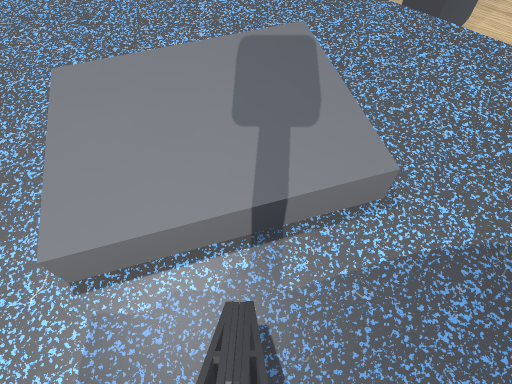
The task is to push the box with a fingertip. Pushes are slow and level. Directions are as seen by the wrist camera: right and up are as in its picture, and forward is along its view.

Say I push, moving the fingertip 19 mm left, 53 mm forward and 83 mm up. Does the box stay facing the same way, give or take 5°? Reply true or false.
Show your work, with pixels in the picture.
The push goes from (240, 317) to (211, 135).
In the picture, it goes mostly up.
The center of mass is at (206, 129).
The push's line passes through the center of mass.
Pushing up, through the center of mass, slides it with almost no turn.
Answer: true
